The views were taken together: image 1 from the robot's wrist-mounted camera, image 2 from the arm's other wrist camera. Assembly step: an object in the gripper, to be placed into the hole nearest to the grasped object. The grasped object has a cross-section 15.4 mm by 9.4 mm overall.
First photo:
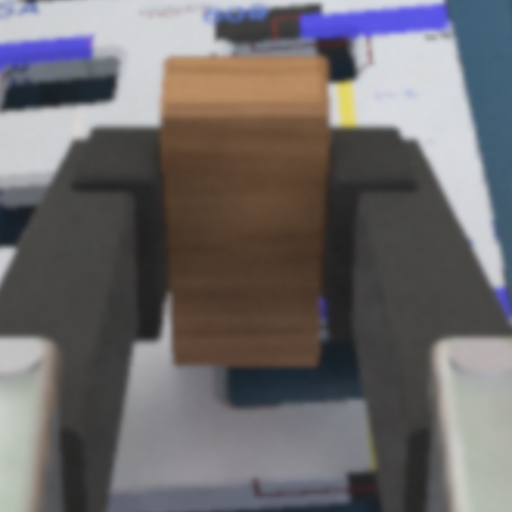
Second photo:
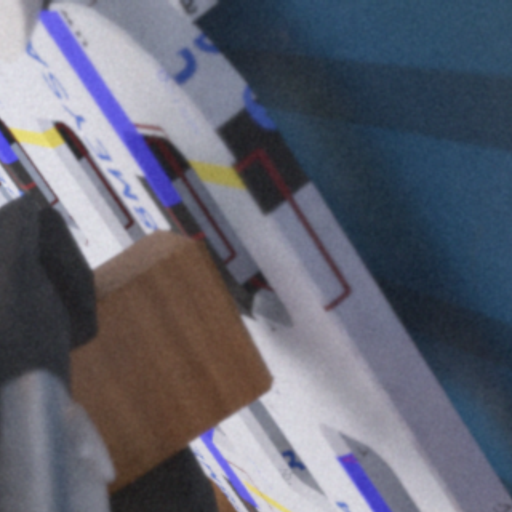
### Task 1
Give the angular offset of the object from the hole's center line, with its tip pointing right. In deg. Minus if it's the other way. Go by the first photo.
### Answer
-6.2
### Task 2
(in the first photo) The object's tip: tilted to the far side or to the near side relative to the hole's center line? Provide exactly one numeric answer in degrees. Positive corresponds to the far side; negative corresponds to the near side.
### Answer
-0.8
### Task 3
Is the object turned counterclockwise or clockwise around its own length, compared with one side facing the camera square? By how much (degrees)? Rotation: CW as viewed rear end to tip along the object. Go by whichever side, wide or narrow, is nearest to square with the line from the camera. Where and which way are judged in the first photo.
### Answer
0.0°
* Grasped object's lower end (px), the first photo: (245, 339)
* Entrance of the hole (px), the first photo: (306, 353)
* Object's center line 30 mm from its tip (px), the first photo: (245, 113)
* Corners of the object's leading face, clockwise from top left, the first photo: (180, 312), (309, 312), (312, 367), (177, 367)
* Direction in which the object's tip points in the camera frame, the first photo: [0.00, 0.77, 0.64]
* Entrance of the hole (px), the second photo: (206, 228)
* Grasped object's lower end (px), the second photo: (222, 303)
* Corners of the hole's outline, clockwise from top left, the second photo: (126, 140), (176, 148), (289, 320), (233, 298)
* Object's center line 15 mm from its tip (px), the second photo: (79, 394)
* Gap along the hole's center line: 2.5 mm
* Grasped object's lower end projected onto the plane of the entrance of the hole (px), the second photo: (243, 285)
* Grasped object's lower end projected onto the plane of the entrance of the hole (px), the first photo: (247, 354)
